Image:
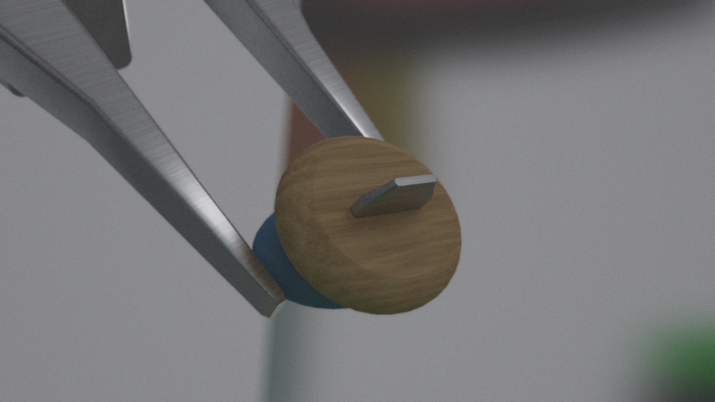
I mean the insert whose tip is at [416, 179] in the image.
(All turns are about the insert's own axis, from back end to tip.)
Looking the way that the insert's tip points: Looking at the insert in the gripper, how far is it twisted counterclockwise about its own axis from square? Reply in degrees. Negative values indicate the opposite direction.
18
